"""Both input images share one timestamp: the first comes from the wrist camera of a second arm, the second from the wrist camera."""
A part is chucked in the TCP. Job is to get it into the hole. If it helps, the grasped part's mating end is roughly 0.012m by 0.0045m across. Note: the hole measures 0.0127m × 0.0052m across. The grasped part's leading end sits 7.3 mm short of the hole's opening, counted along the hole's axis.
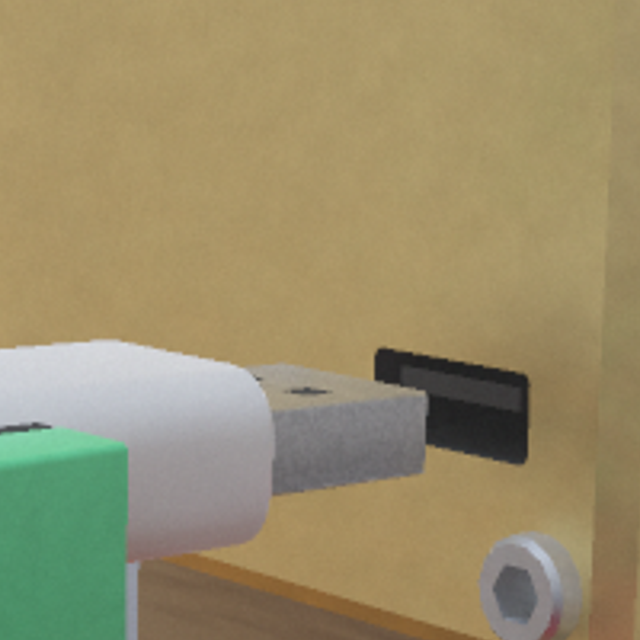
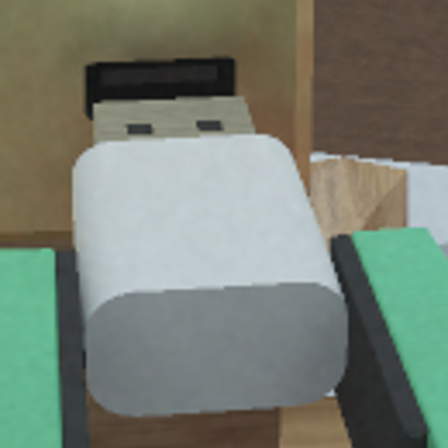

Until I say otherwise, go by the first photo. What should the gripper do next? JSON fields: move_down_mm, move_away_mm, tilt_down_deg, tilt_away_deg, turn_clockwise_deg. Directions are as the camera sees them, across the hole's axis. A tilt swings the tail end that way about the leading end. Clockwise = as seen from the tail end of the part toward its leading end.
{"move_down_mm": 0.0, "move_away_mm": 0.1, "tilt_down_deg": 0, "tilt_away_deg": 0, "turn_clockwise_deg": 0}
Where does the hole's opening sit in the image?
[448, 404]
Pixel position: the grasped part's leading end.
[353, 416]
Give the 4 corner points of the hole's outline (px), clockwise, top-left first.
[374, 345], [530, 374], [527, 467], [372, 433]
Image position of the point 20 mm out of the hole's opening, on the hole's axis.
[167, 440]
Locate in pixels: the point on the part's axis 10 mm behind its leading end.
[209, 434]
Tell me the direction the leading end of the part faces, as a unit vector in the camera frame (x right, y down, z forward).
[0.72, -0.09, 0.69]
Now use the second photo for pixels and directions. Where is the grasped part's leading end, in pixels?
[168, 124]
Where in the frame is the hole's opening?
[160, 88]
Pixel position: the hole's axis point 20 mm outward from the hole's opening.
[182, 196]
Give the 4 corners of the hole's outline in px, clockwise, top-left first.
[83, 63], [236, 56], [235, 113], [85, 120]
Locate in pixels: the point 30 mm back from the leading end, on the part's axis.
[210, 319]
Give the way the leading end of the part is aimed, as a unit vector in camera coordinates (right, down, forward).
[-0.06, -0.25, 0.97]
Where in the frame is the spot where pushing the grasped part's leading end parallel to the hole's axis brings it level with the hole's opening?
[161, 88]
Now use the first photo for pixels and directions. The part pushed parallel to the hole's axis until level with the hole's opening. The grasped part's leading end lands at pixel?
[449, 404]
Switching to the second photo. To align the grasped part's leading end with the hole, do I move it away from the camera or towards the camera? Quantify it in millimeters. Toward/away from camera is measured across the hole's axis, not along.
0 mm
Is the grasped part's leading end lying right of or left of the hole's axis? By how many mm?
0 mm
